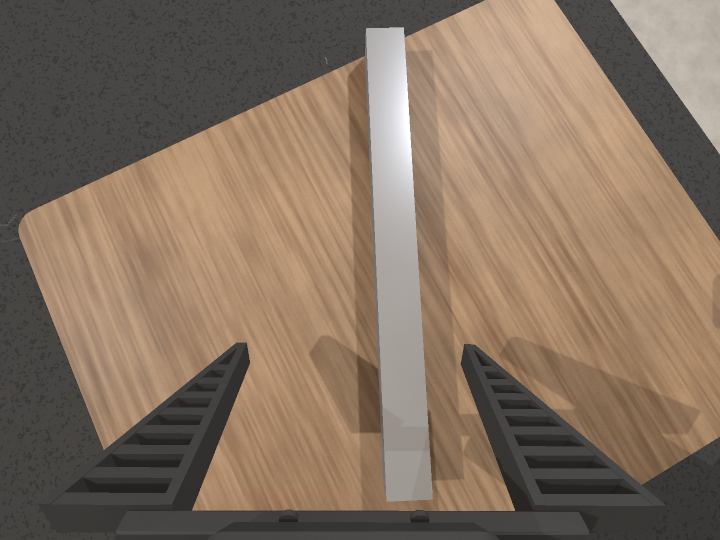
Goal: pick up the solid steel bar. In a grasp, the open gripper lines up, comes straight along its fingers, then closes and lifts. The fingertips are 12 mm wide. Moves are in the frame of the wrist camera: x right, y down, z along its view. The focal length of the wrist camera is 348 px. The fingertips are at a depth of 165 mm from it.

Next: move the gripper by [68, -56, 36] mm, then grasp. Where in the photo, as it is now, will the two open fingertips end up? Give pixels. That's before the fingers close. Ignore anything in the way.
[387, 241] and [562, 242]

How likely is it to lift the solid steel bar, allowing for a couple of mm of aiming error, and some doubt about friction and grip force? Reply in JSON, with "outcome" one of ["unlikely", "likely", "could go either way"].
{"outcome": "unlikely"}
